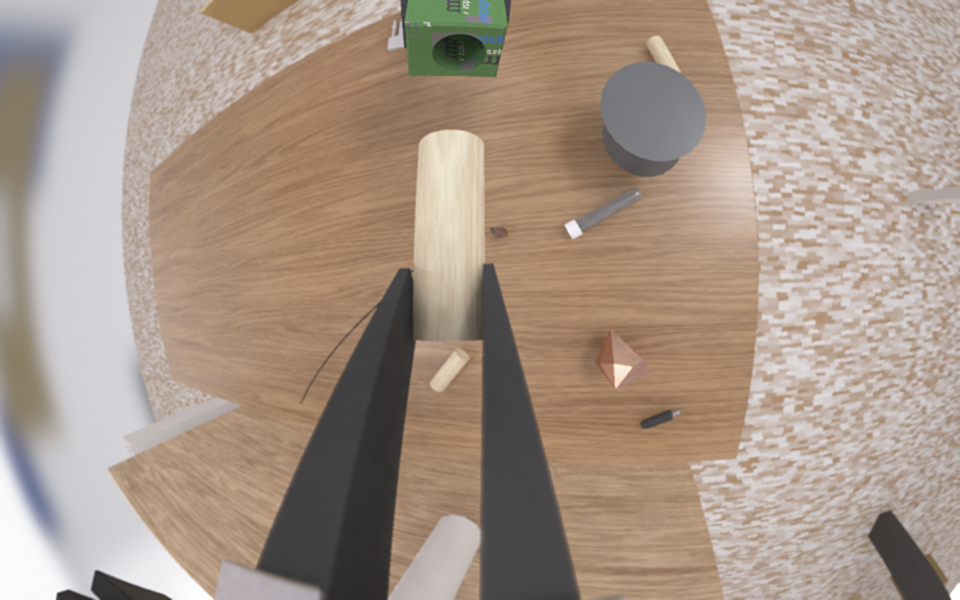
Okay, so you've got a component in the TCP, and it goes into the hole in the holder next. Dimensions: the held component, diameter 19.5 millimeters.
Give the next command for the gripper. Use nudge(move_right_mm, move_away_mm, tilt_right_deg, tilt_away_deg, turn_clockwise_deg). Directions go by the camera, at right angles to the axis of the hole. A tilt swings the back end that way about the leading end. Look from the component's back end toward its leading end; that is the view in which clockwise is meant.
nudge(2.5, 2.3, 1, -4, 0)
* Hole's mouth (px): x=459, y=53
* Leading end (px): x=451, y=146
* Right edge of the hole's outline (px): x=486, y=53
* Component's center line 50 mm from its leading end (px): x=449, y=313
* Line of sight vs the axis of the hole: 42 degrees
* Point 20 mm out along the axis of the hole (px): x=459, y=90
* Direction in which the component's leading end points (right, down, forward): [0.00, -1.00, 0.08]
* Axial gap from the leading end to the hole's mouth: 45.5 mm
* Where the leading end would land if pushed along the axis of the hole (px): x=452, y=49
